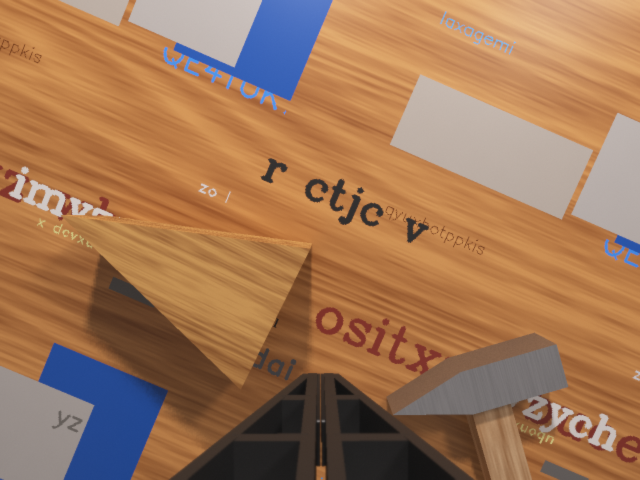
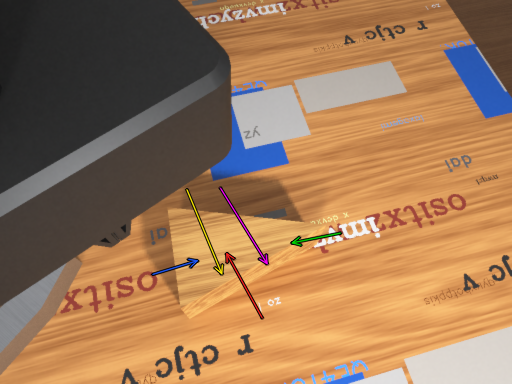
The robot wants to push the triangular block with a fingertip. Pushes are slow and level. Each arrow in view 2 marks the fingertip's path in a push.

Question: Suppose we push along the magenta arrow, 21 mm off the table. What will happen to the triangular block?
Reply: It slides, and turns clockwise by about 35° (seen from above).

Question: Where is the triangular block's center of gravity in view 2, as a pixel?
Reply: (227, 254)
